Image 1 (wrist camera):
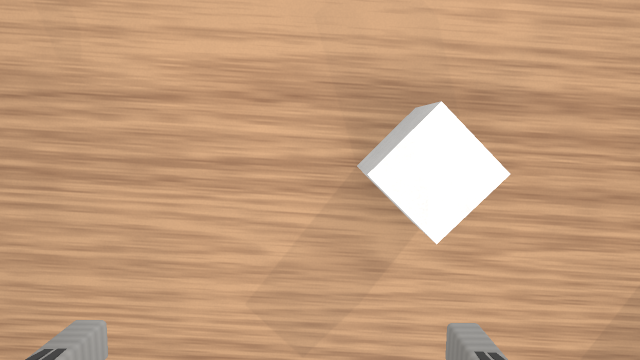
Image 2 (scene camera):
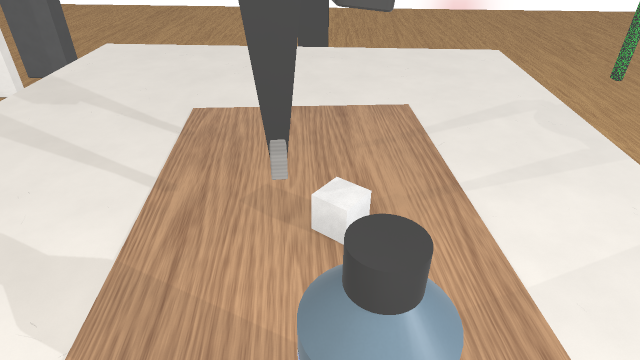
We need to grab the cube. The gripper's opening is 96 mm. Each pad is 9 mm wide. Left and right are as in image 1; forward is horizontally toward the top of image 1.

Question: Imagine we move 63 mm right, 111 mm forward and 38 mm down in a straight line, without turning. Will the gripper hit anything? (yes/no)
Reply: no
